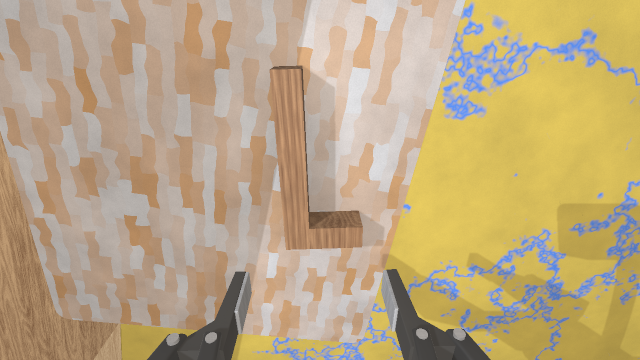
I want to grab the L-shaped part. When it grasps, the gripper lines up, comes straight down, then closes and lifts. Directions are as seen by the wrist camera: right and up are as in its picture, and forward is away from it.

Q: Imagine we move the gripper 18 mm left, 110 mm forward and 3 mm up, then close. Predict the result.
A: A finger hits the L-shaped part on the way in.
